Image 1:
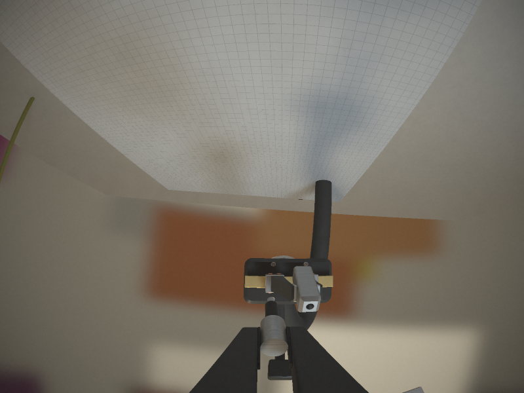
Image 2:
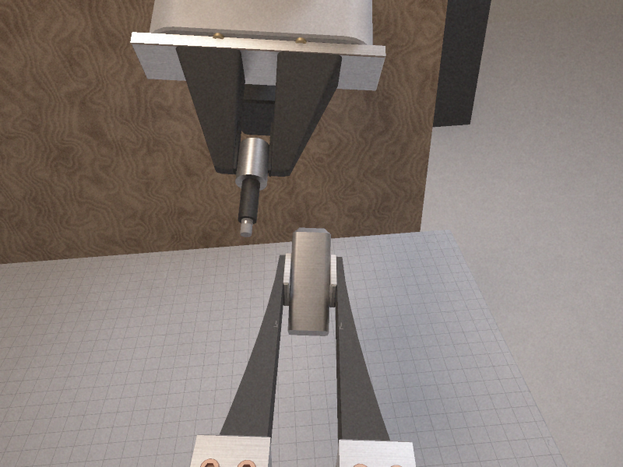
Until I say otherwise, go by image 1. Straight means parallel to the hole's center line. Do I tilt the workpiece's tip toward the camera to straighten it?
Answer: Yes.
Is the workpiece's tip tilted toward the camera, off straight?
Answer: No.
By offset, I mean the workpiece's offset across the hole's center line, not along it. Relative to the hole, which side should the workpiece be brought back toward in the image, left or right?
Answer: Right
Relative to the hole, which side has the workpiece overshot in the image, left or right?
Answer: Left
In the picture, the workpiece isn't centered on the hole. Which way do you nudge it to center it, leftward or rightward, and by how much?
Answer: Rightward, 23 mm
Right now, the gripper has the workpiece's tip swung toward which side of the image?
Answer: Left
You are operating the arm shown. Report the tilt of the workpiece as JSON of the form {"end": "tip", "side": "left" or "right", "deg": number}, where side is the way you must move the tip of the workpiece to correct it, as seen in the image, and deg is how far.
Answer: {"end": "tip", "side": "right", "deg": 2}
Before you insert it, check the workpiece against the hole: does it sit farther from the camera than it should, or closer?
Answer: Closer
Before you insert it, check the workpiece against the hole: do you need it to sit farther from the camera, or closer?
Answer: Farther
